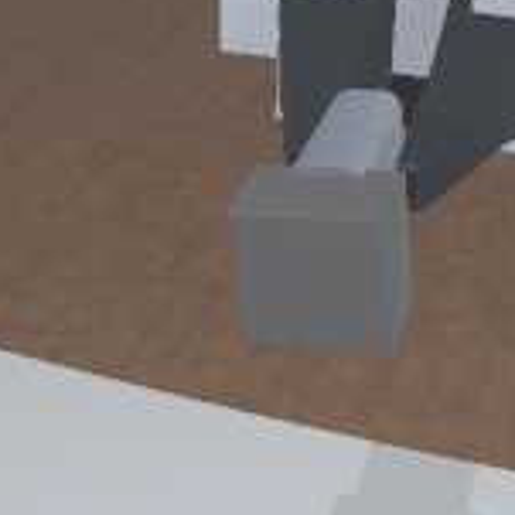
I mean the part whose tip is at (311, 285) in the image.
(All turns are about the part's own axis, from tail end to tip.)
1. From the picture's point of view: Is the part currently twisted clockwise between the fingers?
no
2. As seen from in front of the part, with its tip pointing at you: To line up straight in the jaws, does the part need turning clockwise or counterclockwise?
clockwise
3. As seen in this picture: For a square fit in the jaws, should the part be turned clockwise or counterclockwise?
clockwise
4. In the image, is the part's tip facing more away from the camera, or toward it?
toward
